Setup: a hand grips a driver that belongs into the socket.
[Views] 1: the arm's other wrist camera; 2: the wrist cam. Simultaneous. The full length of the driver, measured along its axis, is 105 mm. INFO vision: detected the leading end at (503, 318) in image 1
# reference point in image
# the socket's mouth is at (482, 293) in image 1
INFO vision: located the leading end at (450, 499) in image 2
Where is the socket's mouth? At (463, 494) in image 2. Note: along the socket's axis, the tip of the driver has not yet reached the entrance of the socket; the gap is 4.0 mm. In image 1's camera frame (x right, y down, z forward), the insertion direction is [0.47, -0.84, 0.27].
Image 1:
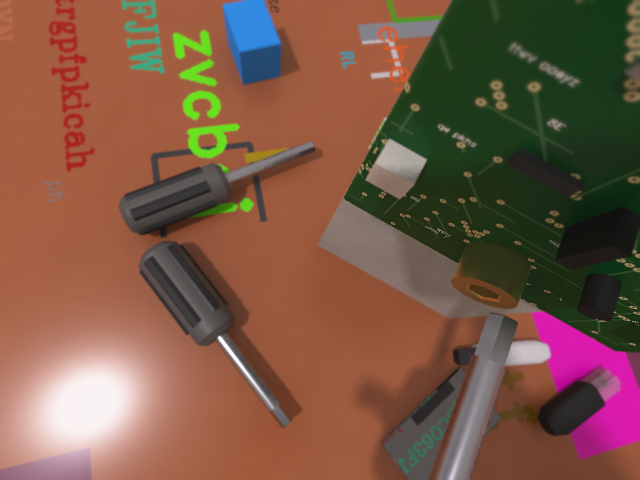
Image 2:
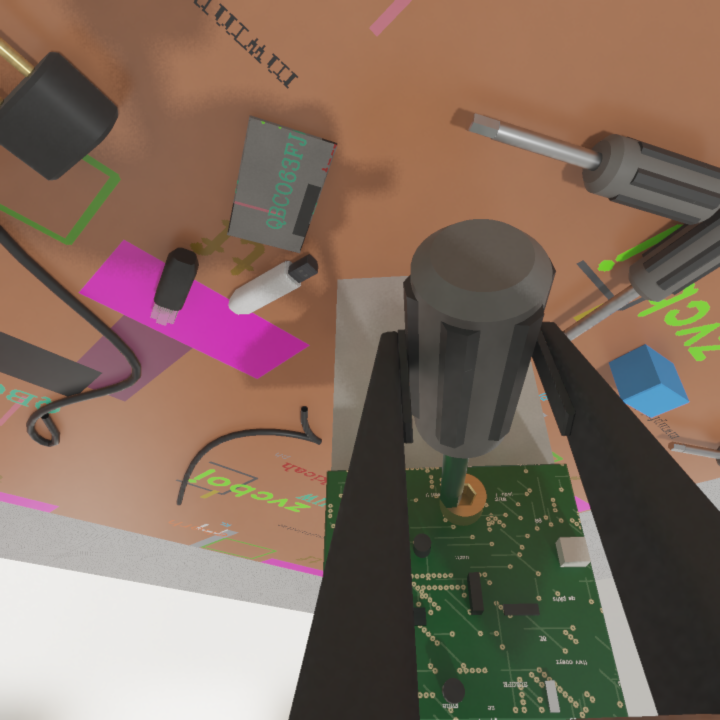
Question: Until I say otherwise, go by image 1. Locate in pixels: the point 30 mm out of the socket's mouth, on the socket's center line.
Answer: (431, 422)
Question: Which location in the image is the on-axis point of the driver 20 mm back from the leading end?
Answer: (472, 409)
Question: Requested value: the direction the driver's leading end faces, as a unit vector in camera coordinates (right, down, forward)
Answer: [0.45, -0.85, 0.29]
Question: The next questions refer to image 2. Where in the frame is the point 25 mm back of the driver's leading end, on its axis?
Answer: (454, 467)
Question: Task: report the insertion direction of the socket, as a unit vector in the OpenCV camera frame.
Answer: [0.07, 0.58, 0.81]
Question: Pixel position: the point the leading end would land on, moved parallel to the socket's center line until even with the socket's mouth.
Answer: (449, 503)
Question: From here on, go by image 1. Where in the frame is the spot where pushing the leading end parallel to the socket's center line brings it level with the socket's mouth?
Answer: (509, 302)
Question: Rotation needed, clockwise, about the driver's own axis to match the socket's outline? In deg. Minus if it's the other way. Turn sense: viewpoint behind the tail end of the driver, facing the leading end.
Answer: 0
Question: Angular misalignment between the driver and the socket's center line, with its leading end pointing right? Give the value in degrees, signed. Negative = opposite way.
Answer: -2
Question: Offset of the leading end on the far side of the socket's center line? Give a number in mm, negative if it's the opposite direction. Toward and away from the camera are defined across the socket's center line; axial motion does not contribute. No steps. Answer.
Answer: 0
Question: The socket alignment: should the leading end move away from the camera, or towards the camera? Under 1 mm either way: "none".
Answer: none
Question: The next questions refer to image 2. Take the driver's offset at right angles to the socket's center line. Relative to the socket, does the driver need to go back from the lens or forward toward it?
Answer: Back from the lens, 4 mm.
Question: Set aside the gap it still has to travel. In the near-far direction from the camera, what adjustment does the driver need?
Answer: Move it farther from the camera.
